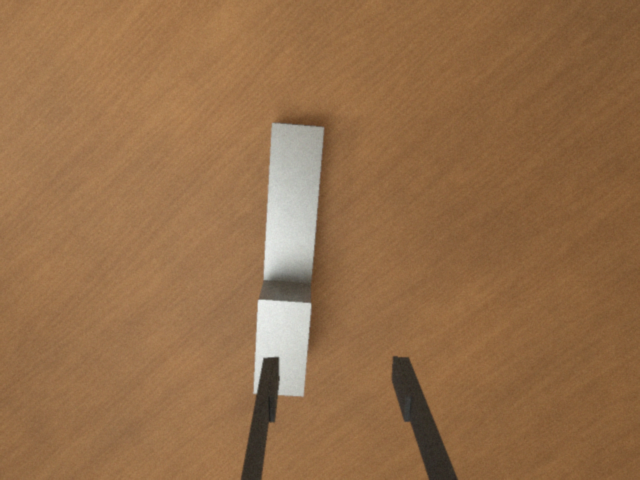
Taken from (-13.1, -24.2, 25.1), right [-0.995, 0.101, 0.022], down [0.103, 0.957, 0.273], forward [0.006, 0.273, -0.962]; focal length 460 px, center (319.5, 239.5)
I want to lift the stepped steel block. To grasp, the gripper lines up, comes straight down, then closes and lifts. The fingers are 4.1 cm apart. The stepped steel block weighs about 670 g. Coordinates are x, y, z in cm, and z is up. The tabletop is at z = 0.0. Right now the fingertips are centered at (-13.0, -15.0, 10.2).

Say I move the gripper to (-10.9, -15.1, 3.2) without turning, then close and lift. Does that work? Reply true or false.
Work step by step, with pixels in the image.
Open fingertips: (246, 298) and (326, 298)
Their height above the table: 3.2 cm
Way in: clear.
The fingers overlap it by 0.9 cm from their tips.
Width at the pads: 2.5 cm
Once gripped, the pads press on it head-on.
Weight: about 670 g
Center of mass: (286, 288), 0.2 cm horizontally from the middle of where it's gripped
The pads can hold that.
Answer: true
